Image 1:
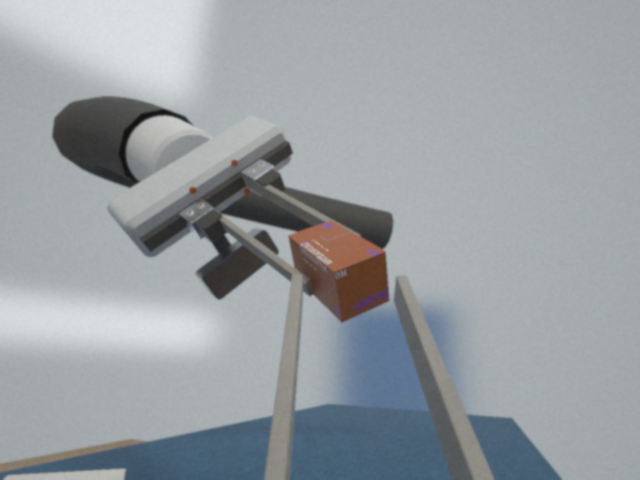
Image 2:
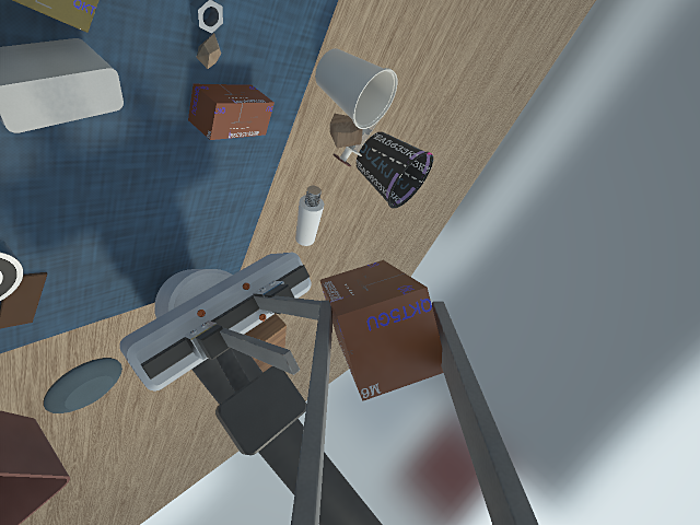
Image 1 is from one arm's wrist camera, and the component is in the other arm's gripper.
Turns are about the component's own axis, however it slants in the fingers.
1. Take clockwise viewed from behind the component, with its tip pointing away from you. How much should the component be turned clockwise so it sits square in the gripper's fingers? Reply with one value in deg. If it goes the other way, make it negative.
+16.4
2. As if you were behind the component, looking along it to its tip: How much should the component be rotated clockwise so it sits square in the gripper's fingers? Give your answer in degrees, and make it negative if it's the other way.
+16.4
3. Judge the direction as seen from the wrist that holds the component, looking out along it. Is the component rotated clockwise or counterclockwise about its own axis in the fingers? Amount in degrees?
16.4° counterclockwise
